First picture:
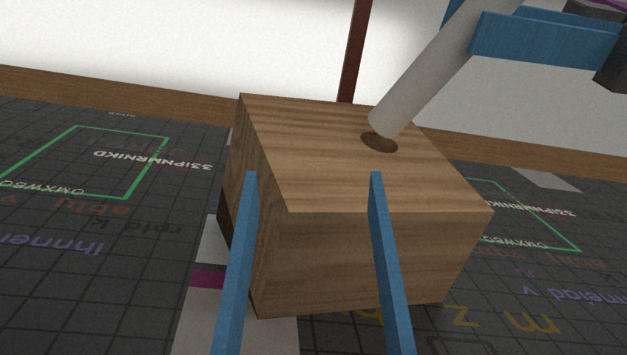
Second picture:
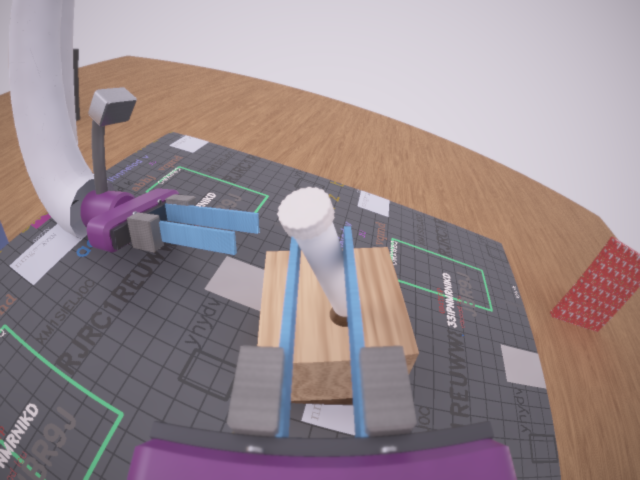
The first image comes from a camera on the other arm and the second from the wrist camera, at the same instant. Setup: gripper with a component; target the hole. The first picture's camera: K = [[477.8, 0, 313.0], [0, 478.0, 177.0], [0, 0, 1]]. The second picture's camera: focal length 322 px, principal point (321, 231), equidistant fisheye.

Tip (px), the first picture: (381, 126)
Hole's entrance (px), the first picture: (379, 142)
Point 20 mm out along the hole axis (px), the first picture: (392, 107)
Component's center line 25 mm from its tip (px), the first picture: (413, 91)
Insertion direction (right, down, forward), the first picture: [-0.25, 0.81, 0.53]
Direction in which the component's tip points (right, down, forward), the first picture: [-0.51, 0.60, 0.61]
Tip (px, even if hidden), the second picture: (346, 304)
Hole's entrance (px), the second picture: (344, 314)
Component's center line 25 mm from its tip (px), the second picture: (338, 286)
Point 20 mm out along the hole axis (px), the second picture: (346, 294)
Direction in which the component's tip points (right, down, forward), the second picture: [0.25, 0.60, 0.76]
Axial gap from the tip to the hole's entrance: 8 mm
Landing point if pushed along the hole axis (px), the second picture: (346, 312)
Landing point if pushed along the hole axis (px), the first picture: (375, 140)
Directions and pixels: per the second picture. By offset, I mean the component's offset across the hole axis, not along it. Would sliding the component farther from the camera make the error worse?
Yes
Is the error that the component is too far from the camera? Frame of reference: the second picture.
Yes
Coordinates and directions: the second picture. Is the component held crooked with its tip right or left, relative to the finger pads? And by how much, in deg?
14.4° right
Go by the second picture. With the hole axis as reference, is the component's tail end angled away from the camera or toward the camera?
Toward
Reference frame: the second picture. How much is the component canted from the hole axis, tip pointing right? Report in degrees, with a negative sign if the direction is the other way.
12.7
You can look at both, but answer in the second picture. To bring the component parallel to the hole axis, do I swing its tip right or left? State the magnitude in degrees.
12.7° left
